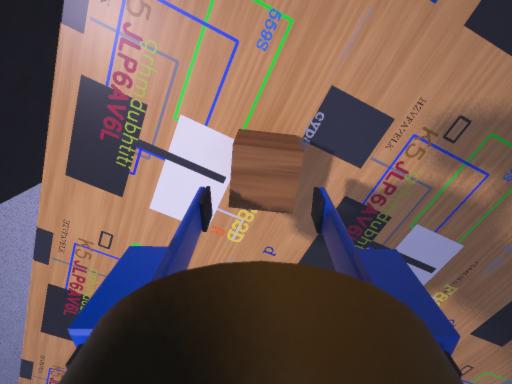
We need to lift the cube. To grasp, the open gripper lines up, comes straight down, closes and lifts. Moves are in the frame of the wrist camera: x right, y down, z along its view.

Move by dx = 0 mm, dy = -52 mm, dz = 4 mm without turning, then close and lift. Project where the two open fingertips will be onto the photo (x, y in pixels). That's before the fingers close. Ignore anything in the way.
[213, 115] and [311, 115]

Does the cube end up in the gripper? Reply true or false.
false

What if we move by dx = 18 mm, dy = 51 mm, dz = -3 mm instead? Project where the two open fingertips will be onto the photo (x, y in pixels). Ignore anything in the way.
[241, 287] and [344, 288]

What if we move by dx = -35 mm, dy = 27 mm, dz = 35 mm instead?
[172, 235] and [253, 236]

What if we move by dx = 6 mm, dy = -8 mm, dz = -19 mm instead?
[217, 185] and [331, 186]

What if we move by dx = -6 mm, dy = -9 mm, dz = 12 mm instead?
[205, 185] and [299, 186]
